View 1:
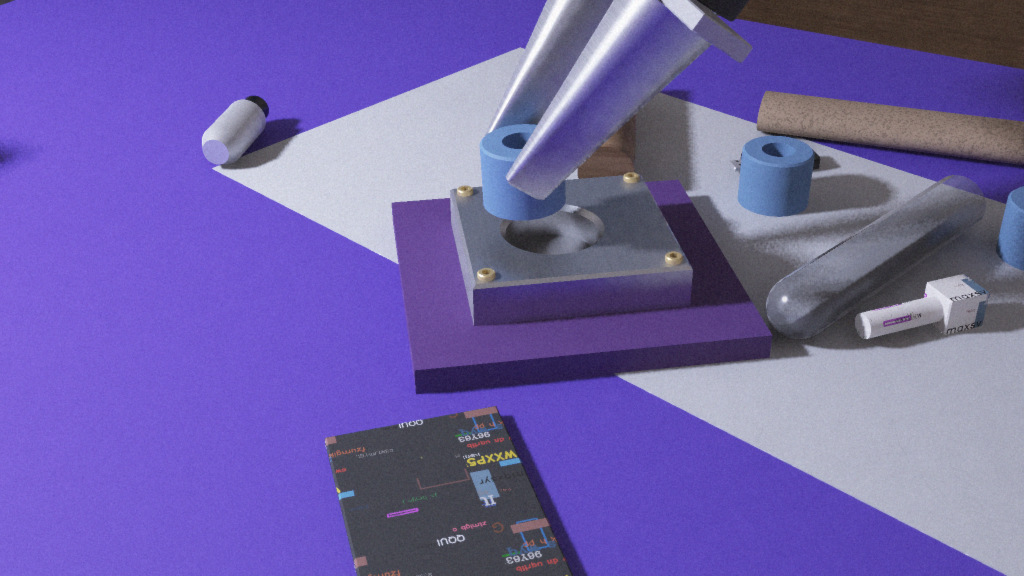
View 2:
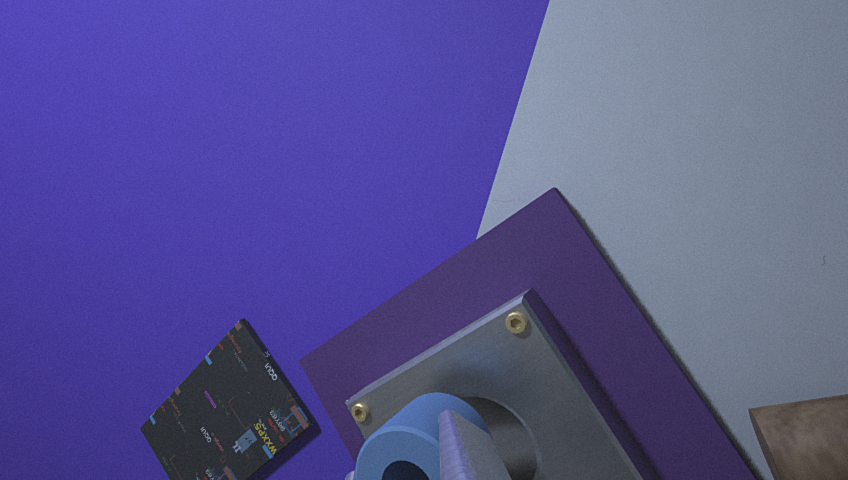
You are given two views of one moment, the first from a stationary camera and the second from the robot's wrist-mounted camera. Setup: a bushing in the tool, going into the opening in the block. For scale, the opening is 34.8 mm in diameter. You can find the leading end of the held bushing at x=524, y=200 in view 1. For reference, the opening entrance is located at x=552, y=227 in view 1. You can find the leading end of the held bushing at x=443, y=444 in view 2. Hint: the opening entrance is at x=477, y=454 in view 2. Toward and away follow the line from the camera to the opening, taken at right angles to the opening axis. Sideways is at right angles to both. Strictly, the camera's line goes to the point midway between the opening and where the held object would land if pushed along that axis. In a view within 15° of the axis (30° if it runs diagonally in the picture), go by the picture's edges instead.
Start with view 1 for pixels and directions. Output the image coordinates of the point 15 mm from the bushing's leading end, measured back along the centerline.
x=522, y=163

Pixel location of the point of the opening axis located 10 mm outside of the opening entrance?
x=552, y=204

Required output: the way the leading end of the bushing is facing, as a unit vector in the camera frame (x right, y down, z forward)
[0.05, 0.85, 0.53]

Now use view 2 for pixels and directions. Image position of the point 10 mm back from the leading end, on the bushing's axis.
x=430, y=461

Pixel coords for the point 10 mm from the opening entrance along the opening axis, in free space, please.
x=467, y=472

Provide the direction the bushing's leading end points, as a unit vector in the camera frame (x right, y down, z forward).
[0.41, -0.04, 0.91]

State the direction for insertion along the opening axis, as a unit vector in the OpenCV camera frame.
[0.39, -0.08, 0.92]

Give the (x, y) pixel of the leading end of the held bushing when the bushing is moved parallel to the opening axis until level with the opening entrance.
x=458, y=425

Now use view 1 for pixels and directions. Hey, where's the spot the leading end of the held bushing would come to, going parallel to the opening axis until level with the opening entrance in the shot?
x=524, y=231

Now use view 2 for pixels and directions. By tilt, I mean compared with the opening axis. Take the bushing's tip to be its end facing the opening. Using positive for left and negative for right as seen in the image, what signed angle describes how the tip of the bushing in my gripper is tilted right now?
-2°

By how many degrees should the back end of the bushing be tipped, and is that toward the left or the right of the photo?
2°, toward the right.

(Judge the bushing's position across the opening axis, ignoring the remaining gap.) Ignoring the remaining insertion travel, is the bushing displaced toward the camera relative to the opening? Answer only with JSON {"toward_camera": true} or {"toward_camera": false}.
{"toward_camera": true}

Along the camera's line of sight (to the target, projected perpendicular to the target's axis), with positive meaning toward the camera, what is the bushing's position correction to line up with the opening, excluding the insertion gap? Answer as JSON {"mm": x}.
{"mm": -3.9}

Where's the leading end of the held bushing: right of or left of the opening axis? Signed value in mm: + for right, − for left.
-9.6

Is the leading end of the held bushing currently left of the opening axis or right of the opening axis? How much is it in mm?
9.6 mm left

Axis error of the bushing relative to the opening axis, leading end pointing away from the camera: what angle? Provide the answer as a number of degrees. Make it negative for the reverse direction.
+1

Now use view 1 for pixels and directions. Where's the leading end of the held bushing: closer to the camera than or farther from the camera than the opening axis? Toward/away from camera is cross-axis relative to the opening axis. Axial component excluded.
Closer

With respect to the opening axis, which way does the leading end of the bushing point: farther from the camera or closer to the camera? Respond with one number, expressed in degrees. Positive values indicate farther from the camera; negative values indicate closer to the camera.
0
